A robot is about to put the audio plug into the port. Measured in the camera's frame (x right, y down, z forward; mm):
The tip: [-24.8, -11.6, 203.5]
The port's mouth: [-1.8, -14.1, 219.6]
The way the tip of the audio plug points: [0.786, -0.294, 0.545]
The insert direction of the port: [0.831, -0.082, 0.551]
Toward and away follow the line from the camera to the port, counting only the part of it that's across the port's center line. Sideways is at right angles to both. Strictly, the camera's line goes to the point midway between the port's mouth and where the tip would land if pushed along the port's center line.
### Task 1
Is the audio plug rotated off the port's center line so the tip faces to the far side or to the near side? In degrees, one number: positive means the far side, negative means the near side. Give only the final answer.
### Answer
1

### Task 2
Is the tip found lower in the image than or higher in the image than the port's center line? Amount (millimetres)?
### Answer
0.1 mm lower

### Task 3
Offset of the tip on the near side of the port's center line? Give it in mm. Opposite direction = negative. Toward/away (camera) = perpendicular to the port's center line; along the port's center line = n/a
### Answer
0.8

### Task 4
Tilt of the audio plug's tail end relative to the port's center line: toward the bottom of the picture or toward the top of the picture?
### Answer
down
